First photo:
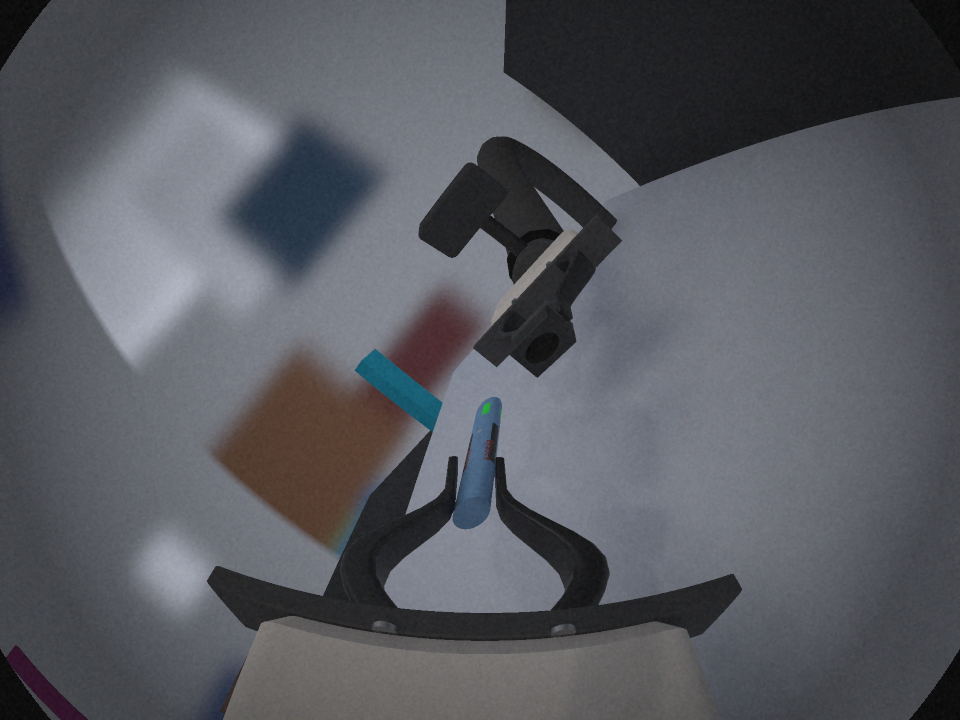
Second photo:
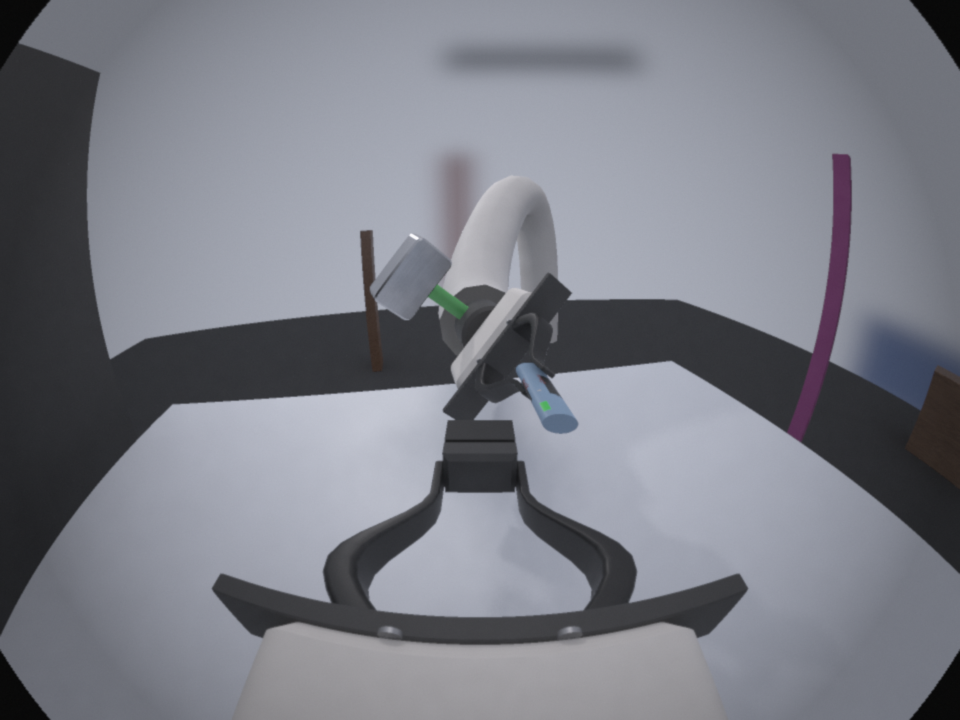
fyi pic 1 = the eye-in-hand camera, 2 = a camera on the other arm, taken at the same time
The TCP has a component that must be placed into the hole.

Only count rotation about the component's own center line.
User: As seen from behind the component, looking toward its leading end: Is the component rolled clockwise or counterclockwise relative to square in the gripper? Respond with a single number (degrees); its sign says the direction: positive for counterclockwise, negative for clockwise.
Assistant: -26
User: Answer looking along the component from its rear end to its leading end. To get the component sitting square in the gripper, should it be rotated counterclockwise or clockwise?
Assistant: counterclockwise
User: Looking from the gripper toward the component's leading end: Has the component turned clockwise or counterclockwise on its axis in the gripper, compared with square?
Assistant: clockwise
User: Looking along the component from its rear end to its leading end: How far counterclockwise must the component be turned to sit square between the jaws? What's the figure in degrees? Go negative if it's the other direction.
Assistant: 26
